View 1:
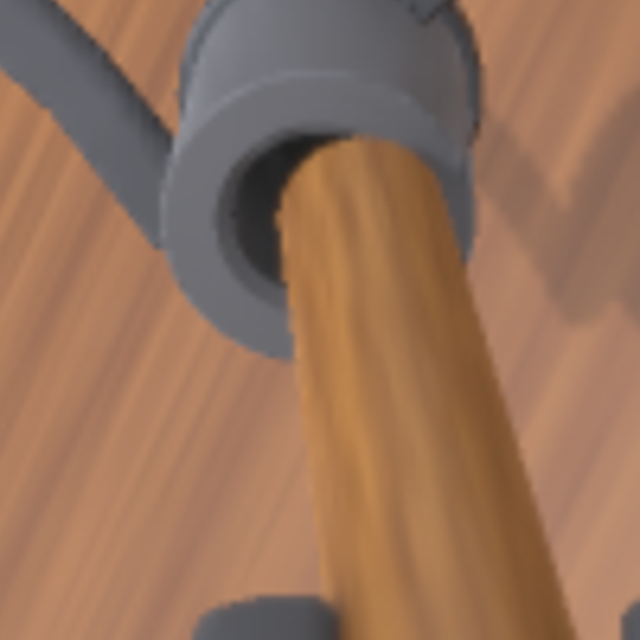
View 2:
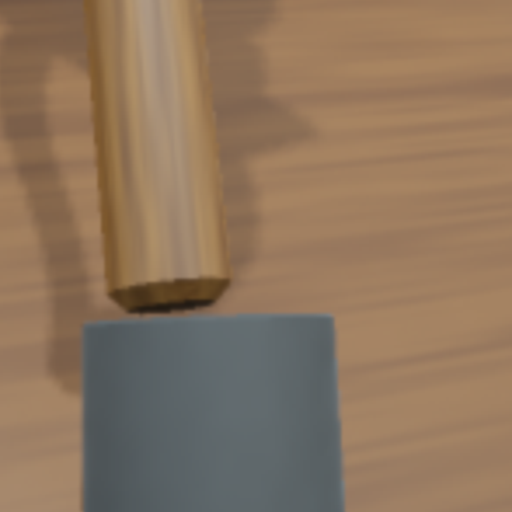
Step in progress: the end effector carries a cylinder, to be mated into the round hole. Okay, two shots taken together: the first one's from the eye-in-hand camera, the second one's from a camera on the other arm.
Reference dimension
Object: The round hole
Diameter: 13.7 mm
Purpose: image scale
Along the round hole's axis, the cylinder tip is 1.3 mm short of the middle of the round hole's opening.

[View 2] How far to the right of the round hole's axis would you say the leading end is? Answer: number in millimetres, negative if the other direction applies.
-3.6
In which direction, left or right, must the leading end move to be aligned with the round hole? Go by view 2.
Right
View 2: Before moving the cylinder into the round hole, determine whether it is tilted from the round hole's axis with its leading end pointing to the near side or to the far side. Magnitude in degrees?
Near side, 5 deg
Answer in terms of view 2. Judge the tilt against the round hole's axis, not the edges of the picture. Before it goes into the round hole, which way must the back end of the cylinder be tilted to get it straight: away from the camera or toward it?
The back end must be tilted 5° toward the camera.
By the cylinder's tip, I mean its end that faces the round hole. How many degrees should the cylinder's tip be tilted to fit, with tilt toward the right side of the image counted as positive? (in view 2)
-4°
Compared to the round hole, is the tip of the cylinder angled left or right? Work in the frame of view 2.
Right.
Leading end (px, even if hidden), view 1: [360, 205]
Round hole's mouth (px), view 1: [318, 221]
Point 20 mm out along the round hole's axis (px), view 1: [305, 344]
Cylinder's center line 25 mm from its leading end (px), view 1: [393, 363]
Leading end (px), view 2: [171, 307]
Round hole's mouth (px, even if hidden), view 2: [208, 318]
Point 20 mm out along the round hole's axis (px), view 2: [201, 119]
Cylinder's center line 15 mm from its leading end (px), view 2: [157, 161]
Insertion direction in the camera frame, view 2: [0.04, 0.97, -0.24]
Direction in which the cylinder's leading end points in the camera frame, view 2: [0.11, 0.94, -0.31]
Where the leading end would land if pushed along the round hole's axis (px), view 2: [172, 320]
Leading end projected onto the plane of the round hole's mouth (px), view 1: [360, 199]
